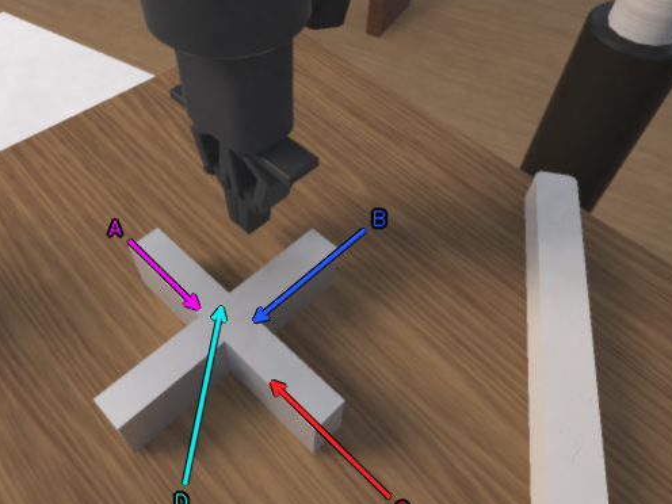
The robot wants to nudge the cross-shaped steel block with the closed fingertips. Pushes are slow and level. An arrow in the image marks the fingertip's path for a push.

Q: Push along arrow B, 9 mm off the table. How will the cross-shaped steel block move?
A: It slides along with almost no turn.
